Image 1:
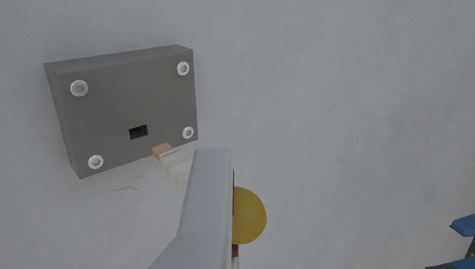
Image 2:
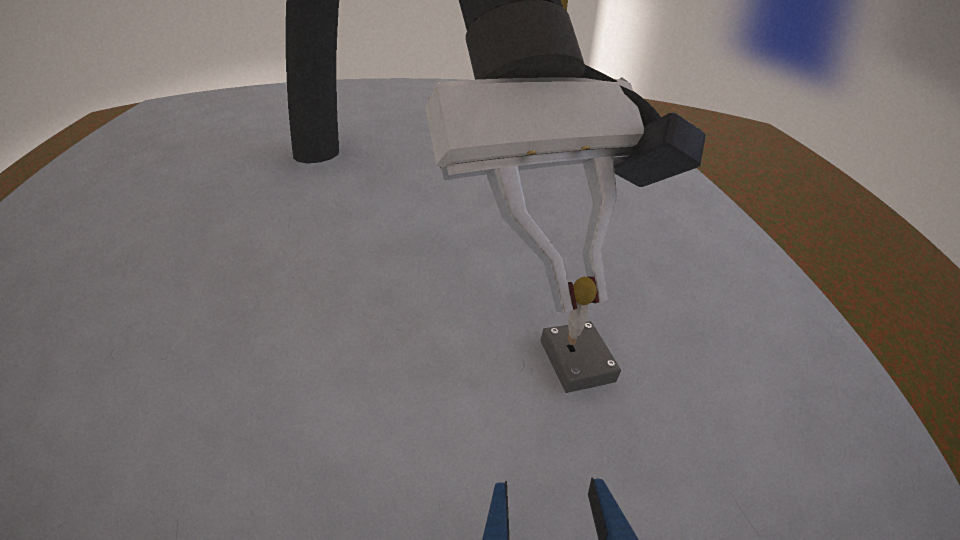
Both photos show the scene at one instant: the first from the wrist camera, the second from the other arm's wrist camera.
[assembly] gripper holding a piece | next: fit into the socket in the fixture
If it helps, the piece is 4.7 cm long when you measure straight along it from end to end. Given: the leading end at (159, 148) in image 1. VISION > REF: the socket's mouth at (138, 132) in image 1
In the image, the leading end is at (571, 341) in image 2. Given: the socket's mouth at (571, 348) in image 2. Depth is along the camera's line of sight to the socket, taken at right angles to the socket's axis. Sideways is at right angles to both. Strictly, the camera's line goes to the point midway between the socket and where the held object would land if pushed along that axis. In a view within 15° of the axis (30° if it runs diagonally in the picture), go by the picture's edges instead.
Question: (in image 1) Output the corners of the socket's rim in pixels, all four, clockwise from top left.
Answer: (129, 129), (146, 125), (147, 134), (131, 139)
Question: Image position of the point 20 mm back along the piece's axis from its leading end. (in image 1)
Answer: (191, 176)
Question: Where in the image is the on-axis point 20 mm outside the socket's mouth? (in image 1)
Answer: (166, 155)
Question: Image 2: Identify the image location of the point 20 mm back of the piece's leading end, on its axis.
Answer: (577, 318)
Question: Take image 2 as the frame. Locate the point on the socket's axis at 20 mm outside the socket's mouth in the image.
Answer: (578, 325)
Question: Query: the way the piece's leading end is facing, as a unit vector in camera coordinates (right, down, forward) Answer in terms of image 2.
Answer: [-0.04, 0.79, 0.61]
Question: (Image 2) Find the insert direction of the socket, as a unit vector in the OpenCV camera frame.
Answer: [-0.08, 0.80, 0.59]
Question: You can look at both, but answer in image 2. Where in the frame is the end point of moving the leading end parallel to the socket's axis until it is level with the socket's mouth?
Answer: (568, 352)
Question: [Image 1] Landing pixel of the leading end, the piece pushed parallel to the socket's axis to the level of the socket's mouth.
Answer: (147, 138)
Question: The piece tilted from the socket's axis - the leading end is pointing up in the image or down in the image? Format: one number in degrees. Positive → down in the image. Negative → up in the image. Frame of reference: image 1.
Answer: -1
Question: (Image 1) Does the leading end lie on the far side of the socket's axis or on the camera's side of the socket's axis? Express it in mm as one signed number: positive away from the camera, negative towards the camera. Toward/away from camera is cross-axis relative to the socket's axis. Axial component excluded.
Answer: 4.3
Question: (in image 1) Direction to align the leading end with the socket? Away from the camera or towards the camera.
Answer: towards
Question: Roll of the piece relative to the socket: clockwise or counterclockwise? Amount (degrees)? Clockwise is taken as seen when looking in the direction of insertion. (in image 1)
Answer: 2° counterclockwise
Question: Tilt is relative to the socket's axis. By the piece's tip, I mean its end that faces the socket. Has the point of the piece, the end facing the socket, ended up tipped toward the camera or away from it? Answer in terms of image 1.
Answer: Toward the camera
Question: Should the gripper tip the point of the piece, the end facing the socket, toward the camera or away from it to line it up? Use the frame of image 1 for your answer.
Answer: Away from it
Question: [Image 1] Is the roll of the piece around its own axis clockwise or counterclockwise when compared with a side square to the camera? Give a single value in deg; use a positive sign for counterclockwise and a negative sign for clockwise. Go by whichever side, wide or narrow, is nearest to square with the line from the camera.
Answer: -34
